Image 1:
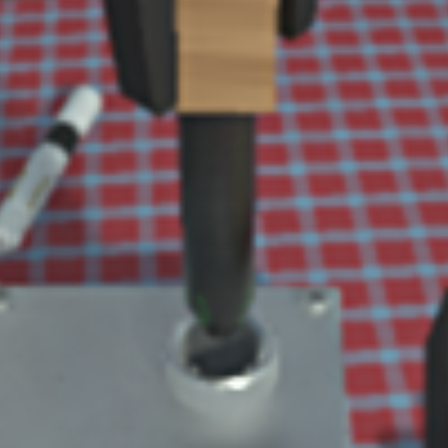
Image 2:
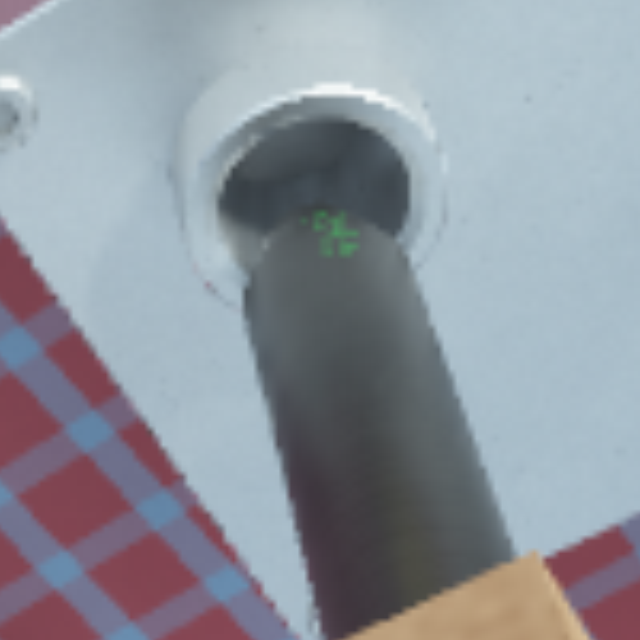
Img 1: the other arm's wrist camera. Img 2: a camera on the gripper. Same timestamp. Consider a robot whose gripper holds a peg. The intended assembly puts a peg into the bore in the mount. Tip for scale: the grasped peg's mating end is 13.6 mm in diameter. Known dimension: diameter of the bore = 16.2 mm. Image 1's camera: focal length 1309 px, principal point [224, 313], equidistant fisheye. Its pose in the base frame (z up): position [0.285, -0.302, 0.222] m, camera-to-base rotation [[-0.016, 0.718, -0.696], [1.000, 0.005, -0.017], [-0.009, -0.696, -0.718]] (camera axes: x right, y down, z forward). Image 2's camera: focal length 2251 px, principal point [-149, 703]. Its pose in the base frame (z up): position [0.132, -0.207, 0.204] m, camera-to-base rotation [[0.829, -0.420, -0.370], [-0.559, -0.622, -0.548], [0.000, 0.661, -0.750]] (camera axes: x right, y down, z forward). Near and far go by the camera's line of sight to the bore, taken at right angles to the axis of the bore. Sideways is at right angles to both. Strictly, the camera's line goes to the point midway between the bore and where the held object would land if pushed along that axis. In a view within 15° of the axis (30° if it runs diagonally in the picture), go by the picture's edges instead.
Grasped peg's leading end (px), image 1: [219, 324]
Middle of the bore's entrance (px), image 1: [220, 341]
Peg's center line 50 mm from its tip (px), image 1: [216, 116]
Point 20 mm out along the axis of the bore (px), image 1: [219, 267]
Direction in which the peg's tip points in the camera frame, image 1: [0.01, 0.70, 0.72]
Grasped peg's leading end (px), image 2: [312, 244]
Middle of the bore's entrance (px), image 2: [315, 212]
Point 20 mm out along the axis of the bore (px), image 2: [355, 342]
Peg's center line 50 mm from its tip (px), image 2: [429, 629]
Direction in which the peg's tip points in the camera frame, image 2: [0.00, -0.66, 0.75]
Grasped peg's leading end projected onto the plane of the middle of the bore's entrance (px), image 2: [305, 220]
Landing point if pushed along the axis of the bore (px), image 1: [220, 338]
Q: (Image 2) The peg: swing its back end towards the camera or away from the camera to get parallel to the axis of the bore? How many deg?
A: 0°
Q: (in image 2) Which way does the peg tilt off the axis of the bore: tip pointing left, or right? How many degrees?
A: 0°
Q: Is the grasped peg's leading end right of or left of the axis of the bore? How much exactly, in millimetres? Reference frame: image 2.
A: Left, 1.0 mm
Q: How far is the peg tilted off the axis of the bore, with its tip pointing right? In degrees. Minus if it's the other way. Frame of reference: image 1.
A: 0
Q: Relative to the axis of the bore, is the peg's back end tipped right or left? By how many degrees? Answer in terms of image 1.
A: 0°
